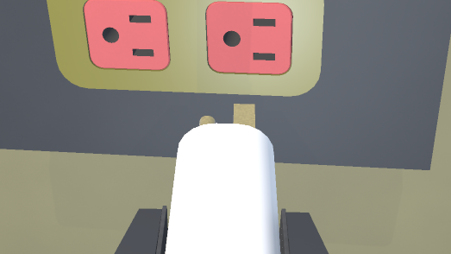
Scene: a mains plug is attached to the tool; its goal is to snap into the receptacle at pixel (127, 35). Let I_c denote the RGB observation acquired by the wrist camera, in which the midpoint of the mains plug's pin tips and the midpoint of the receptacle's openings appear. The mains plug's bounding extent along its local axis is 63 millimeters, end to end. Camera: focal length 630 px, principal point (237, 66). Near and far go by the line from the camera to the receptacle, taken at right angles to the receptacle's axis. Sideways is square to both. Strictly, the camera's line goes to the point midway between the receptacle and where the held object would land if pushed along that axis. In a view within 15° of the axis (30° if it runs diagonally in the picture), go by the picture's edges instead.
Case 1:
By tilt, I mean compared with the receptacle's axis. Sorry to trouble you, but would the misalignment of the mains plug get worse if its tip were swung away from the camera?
No

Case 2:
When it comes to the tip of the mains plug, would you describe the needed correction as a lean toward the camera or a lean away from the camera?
Away

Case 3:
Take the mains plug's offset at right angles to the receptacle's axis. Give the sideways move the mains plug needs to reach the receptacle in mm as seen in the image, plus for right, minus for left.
-40 mm

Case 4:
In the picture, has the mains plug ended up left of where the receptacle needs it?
No

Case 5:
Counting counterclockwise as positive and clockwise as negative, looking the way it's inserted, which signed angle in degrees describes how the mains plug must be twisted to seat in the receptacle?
3°

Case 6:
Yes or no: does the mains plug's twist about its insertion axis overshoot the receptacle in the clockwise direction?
Yes

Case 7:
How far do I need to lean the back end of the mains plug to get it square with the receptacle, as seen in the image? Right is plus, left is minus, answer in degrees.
-8°
